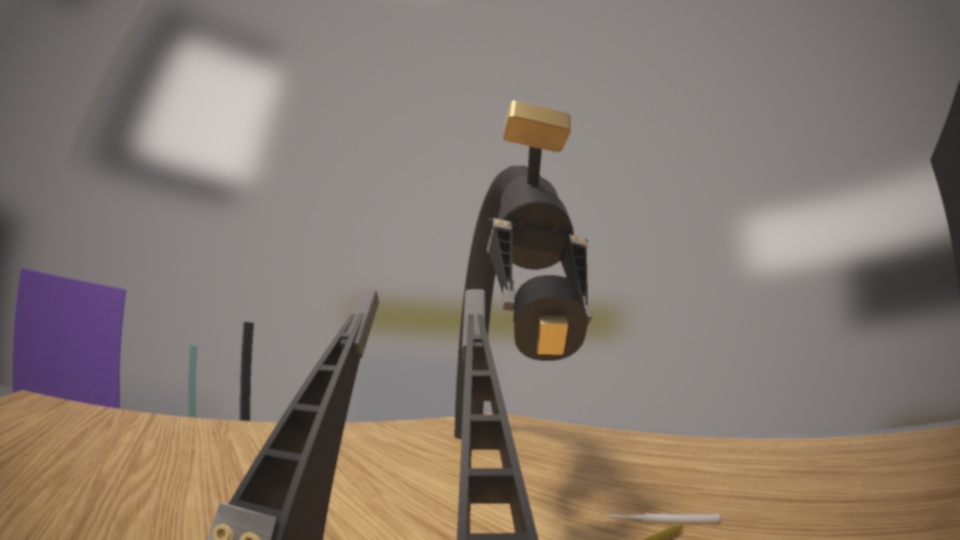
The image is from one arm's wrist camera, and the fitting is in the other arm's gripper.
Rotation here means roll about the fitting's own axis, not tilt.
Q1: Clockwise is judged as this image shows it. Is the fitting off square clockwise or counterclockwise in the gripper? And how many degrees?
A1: 12 degrees counterclockwise

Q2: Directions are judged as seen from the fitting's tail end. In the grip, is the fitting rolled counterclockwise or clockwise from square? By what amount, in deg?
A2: 12 degrees clockwise
